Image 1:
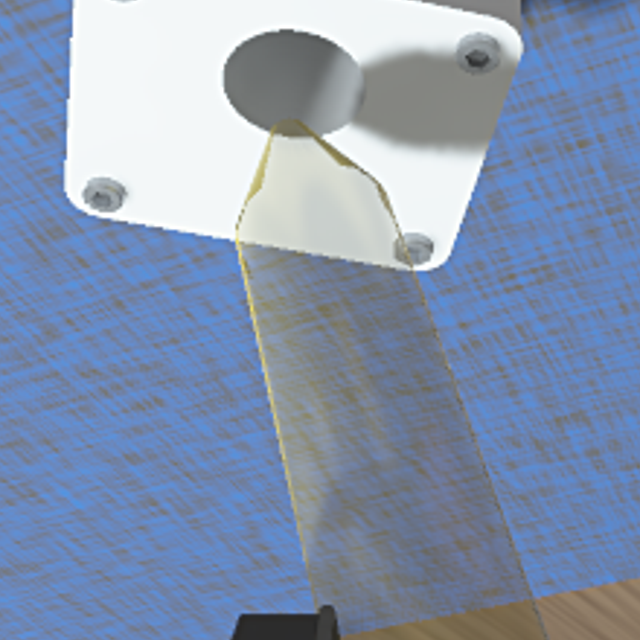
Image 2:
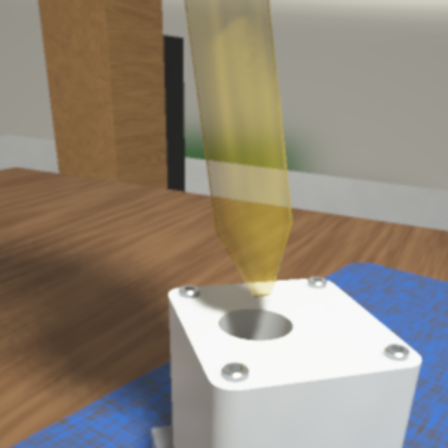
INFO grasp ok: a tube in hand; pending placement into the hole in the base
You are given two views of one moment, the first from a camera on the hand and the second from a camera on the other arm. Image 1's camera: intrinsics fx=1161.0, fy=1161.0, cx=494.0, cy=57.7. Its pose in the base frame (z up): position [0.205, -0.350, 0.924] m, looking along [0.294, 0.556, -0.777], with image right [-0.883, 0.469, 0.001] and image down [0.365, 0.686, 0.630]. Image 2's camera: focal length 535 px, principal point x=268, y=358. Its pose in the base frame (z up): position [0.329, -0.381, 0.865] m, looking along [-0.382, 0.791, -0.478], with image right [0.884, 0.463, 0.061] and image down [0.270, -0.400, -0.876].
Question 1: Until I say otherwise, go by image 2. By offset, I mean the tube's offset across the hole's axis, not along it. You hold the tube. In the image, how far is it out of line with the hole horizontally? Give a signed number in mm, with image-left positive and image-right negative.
-1.2 mm
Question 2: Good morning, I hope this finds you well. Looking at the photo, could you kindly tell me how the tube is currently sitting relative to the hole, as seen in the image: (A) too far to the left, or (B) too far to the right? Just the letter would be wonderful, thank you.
B
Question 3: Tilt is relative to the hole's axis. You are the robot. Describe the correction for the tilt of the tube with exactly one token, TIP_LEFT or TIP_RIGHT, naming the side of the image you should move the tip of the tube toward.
TIP_LEFT
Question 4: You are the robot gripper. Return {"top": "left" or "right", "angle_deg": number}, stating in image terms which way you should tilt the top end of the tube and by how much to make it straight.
{"top": "right", "angle_deg": 10}
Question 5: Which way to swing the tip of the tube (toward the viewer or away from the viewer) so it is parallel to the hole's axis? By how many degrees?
away, 15°
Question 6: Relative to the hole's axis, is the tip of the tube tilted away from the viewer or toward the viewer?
toward
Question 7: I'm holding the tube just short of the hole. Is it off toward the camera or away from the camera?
It's off away from the camera.
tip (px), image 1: x=287, y=132
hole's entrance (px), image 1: x=294, y=86
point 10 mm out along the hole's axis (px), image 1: x=283, y=138
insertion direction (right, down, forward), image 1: [0.00, -0.63, 0.78]
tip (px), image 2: x=262, y=295
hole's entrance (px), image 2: x=255, y=323
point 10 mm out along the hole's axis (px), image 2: x=257, y=285
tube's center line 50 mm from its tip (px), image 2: x=234, y=68
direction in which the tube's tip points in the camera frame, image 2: [0.12, 0.97, 0.23]
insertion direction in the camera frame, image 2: [-0.06, 0.88, 0.48]
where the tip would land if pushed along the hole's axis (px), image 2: x=260, y=322
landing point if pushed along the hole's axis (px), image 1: x=295, y=94
